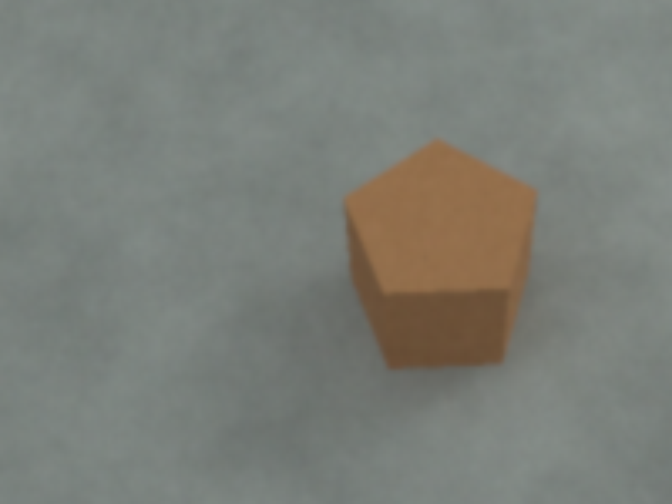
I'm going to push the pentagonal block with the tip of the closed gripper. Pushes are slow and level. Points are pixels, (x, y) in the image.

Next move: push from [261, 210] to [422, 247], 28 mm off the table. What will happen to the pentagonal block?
It slides along with almost no turn.

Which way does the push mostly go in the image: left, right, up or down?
right
